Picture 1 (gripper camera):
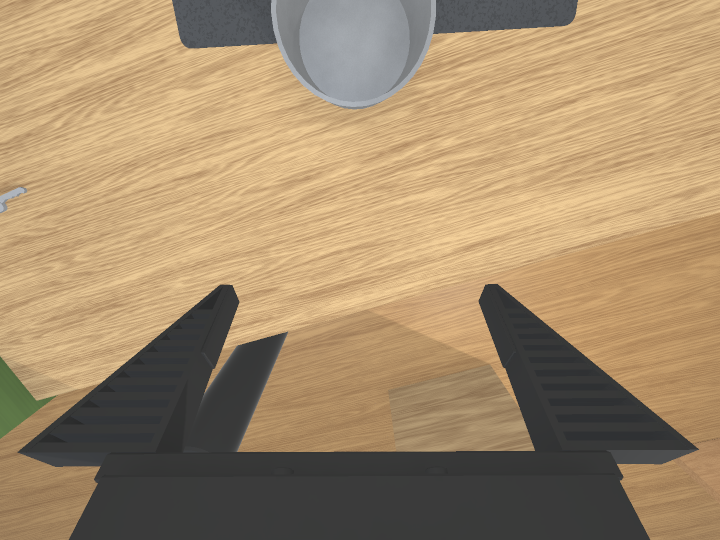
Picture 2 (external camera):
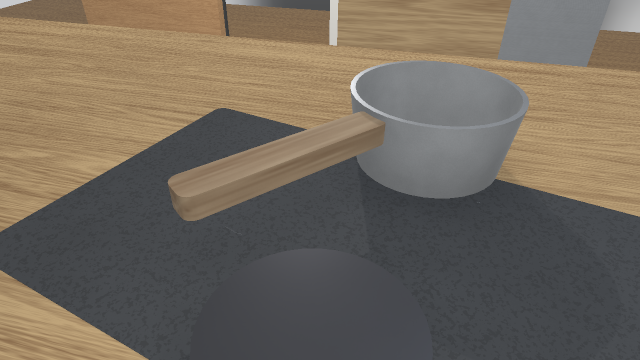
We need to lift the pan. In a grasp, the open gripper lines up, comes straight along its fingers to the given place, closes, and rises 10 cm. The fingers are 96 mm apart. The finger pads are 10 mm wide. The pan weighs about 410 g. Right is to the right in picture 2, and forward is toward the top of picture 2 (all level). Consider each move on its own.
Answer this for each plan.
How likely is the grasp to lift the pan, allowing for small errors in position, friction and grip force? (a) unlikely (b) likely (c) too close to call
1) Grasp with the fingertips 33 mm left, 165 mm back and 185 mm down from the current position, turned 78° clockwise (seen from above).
a
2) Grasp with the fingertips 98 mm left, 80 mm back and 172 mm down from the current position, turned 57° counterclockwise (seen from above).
a
